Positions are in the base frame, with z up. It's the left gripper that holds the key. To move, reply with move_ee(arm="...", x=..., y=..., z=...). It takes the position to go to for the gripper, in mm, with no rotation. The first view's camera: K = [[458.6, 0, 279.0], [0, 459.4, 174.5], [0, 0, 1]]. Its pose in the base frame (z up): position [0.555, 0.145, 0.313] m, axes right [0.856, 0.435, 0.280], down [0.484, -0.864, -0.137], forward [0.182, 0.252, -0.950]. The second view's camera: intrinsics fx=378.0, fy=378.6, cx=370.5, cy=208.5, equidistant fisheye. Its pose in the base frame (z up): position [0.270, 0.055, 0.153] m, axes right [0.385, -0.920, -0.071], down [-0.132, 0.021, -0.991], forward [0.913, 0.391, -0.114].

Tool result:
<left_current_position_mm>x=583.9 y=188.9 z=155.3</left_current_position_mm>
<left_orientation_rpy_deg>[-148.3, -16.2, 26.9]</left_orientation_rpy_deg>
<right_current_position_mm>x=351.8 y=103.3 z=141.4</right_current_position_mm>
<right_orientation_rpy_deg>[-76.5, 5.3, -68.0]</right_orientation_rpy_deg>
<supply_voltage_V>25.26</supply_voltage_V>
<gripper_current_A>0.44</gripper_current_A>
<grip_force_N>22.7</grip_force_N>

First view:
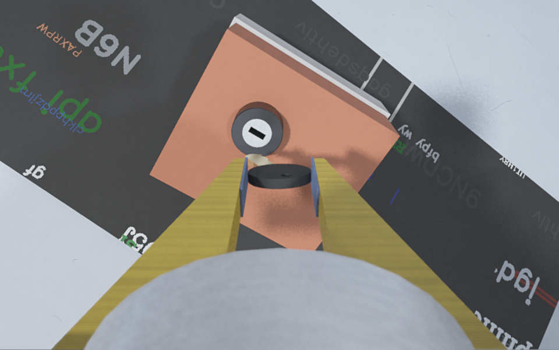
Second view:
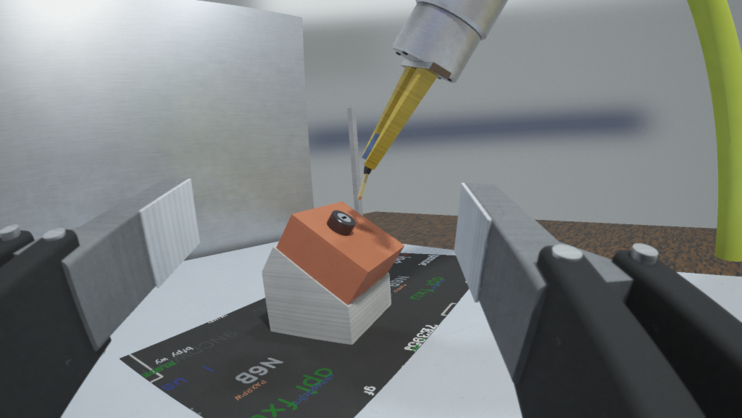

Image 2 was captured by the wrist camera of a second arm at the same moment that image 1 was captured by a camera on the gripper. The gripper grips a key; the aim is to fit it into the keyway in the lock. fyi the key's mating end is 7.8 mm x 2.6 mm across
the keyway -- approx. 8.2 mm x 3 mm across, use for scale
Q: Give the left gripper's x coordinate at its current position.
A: 583.9
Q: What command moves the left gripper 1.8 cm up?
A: move_ee(arm="left", x=583.9, y=188.9, z=173.3)
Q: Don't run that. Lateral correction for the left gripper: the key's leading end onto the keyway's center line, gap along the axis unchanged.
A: move_ee(arm="left", x=582.8, y=191.8, z=157.4)
